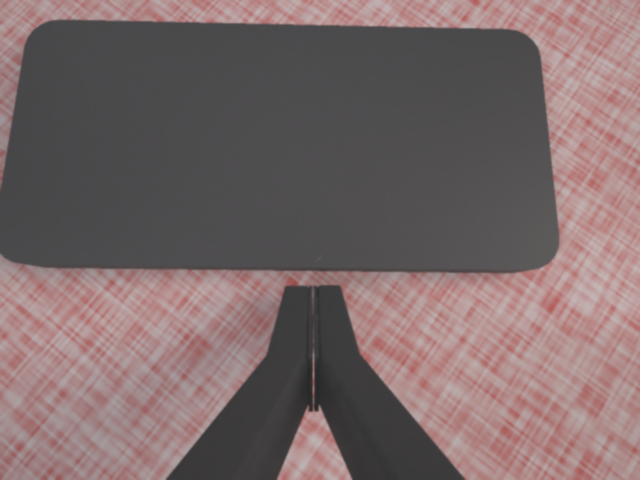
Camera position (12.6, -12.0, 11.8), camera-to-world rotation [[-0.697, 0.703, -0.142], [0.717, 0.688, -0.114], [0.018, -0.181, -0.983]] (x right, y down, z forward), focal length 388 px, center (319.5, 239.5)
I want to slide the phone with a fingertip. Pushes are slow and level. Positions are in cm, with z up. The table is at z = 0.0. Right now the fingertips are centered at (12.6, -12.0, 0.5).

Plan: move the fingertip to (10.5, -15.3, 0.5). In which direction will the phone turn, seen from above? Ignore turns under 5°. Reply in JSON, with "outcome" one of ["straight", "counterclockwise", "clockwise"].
{"outcome": "straight"}

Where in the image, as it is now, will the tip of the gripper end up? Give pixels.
(284, 182)

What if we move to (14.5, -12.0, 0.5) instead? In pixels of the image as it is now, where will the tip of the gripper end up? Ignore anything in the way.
(265, 357)

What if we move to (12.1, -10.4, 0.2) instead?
(364, 335)
